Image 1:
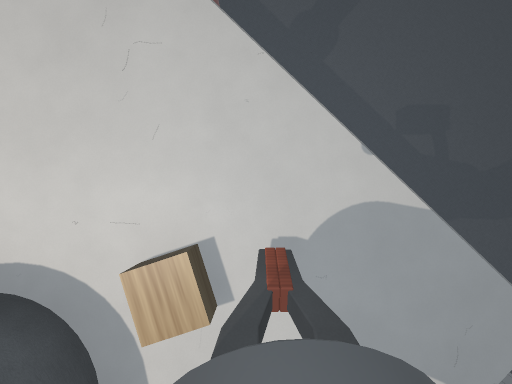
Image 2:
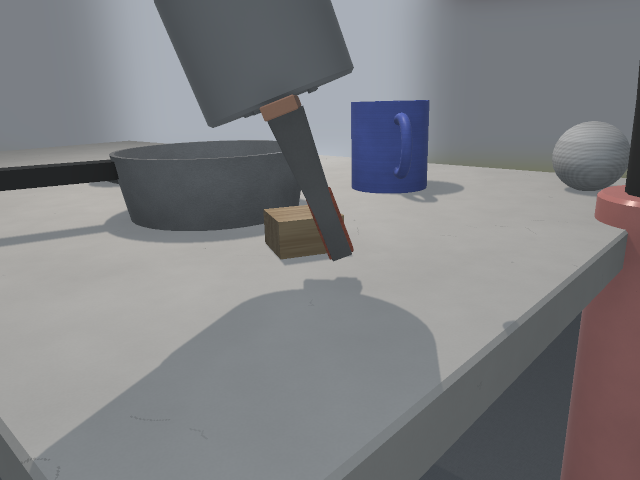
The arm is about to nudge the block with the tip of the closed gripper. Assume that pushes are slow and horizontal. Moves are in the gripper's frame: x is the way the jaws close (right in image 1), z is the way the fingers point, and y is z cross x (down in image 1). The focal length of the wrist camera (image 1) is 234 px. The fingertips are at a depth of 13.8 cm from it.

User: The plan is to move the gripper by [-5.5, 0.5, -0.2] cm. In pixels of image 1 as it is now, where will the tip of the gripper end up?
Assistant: [180, 265]

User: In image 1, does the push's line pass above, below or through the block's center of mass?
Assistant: Above it

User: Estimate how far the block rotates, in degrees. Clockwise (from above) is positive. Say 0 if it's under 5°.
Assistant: -28

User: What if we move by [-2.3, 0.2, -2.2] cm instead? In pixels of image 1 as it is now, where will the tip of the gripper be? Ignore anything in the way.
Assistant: [232, 285]

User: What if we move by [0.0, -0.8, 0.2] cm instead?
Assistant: [274, 244]
